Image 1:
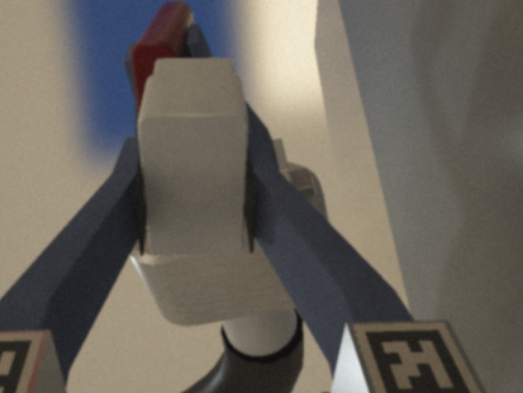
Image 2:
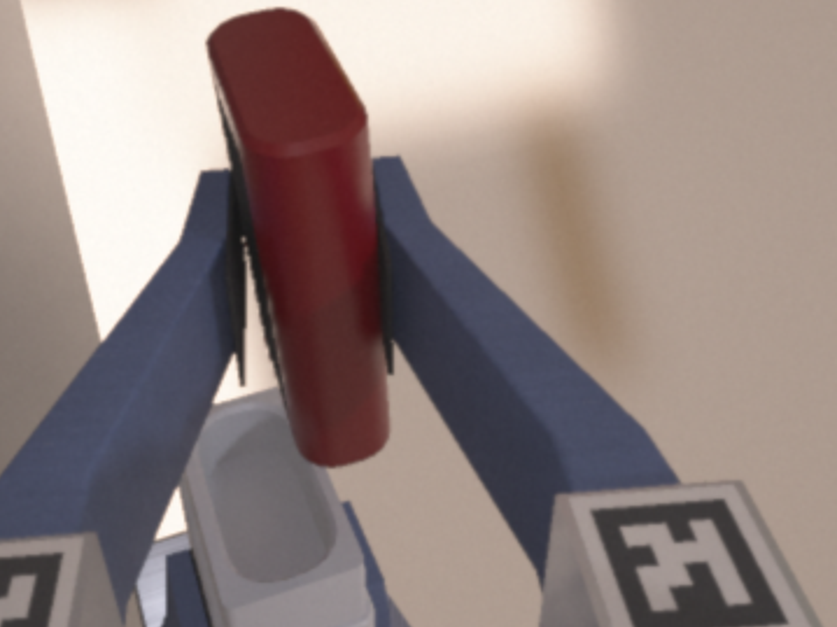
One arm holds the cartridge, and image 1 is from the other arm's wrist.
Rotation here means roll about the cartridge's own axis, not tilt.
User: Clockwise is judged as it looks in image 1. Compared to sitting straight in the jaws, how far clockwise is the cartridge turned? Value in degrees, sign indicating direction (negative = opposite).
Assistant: 12
